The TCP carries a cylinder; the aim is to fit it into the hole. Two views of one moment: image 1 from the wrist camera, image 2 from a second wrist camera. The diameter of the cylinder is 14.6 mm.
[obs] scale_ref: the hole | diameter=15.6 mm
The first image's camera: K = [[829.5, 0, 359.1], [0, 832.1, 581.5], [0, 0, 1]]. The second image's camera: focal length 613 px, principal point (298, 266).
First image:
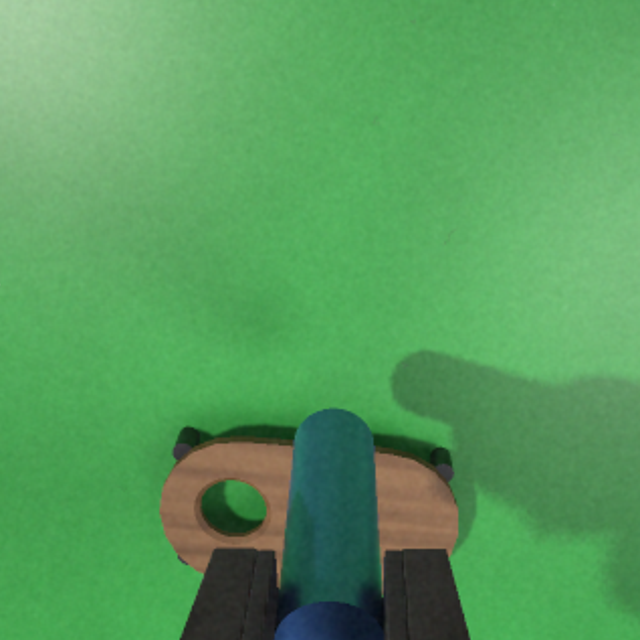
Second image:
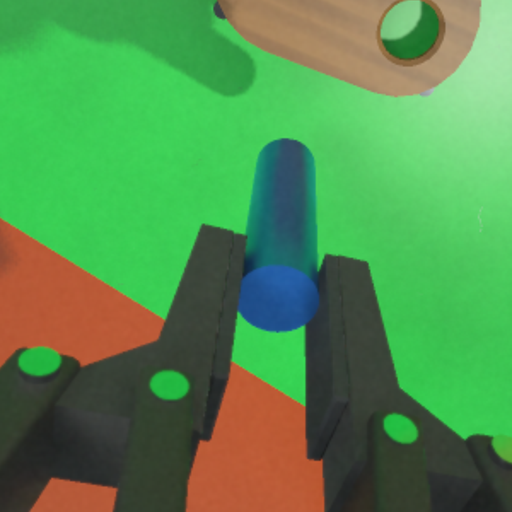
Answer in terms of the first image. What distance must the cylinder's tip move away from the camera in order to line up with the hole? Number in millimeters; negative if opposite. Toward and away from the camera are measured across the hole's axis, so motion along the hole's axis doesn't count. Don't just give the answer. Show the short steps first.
The first image: tip at (333, 445), hole at (232, 512)
The second image: tip at (285, 166), hole at (410, 32)
Let g be the gap along the axis, d the offset away from the first image's camera, and s the offset to the right in the first image
s ≈ 18.2 mm
In the first image it looks -16.2 mm out along the axis: 0.53 g + 0.84 d - 0.07 s = -16.2
In the second image it looks 10.7 mm out along the axis: 0.3 g - 0.47 d - 0.83 s = 10.7
Solving: g = 29.3 mm, d = -36.2 mm
=> +36.2
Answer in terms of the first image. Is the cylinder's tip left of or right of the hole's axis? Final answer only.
right
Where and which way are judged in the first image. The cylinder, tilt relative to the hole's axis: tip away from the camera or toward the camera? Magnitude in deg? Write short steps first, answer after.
If it were straight, the cylinder would be seen about 27° from end-on
It's seen about 28° from end-on
Its rear end leans 28 - 27 = 1° away from the camera, so its tip points toward the camera
=> toward, 1°
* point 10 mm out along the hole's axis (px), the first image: (227, 535)
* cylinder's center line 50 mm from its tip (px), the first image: (330, 621)
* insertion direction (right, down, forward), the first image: [0.00, -0.59, 0.81]
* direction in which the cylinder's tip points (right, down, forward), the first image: [-0.01, -0.60, 0.80]
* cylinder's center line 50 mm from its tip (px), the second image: (278, 284)
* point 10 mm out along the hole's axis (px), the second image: (416, 42)
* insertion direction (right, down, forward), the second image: [0.00, -0.58, 0.81]
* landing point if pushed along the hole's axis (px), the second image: (287, 120)
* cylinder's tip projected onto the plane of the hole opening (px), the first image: (337, 381)
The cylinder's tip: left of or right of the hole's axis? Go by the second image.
left
